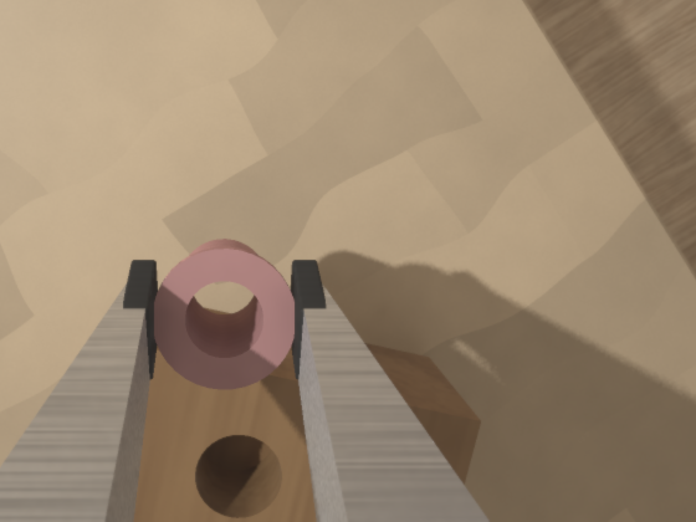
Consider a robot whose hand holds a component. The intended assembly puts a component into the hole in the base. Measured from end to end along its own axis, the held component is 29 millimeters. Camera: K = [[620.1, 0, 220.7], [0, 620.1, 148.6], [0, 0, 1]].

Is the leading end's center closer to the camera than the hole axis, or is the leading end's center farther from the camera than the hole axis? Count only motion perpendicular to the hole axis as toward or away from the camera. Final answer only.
Closer

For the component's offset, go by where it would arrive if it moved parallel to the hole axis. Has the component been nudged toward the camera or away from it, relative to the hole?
Toward it

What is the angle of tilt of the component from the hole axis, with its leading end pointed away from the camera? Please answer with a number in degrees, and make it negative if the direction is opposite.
0

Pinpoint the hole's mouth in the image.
(238, 476)

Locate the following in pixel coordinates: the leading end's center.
(223, 282)

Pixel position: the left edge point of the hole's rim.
(195, 478)

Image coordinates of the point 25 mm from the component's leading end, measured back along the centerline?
(224, 313)

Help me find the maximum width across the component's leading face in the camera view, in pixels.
89 px

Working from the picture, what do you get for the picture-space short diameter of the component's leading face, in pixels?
86 px

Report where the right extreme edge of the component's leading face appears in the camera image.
(268, 281)

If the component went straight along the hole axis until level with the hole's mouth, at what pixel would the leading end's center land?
(223, 279)
